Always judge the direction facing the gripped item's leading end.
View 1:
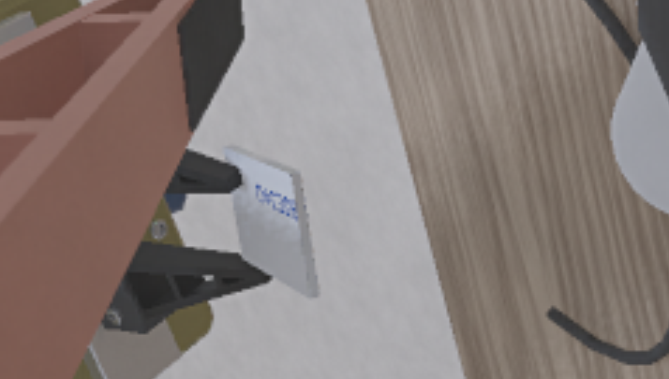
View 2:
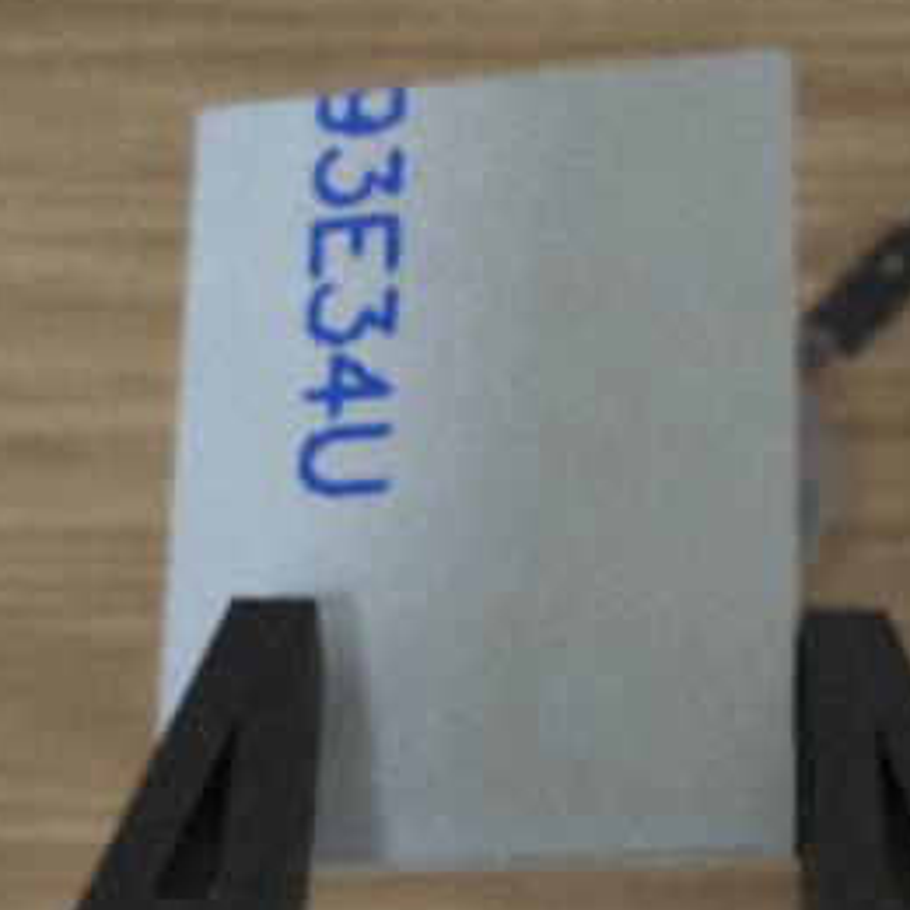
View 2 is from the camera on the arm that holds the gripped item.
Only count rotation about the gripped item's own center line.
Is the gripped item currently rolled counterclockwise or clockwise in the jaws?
Clockwise

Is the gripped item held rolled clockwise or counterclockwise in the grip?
Clockwise

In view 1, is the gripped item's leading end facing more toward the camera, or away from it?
Toward
